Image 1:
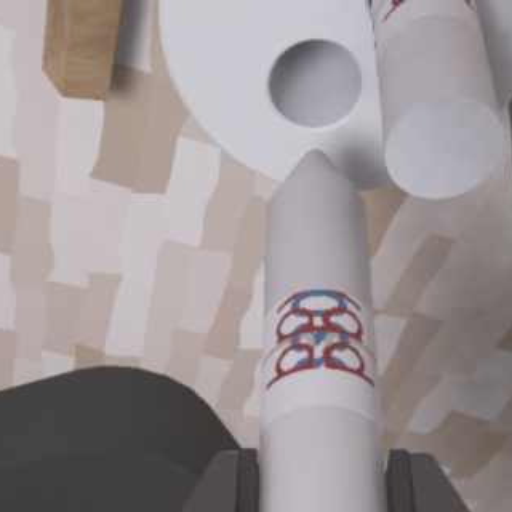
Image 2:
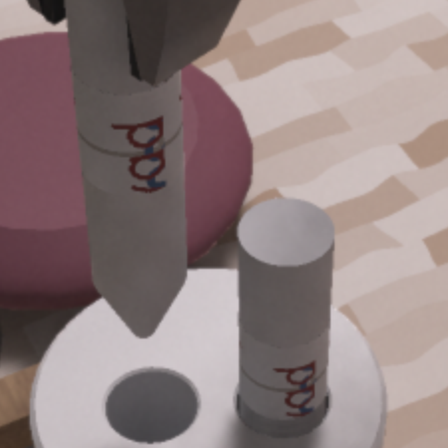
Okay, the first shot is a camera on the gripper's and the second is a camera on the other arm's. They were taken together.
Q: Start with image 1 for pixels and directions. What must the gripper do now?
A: It's lined up and straight, so push it straight in.
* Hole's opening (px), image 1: (315, 87)
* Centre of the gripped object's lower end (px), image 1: (314, 159)
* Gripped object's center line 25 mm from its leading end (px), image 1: (317, 263)
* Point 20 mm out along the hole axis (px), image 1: (316, 157)
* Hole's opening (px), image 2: (151, 404)
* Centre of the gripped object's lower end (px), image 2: (143, 329)
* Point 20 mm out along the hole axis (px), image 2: (145, 330)
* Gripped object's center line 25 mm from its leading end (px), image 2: (136, 224)
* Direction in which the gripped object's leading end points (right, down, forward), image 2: [-0.01, 0.68, 0.73]
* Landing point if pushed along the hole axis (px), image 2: (149, 404)
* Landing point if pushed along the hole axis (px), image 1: (313, 88)
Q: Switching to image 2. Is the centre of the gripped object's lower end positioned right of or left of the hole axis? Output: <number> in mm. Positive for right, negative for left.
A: 0
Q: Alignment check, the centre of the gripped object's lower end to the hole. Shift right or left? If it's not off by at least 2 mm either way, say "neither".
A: neither
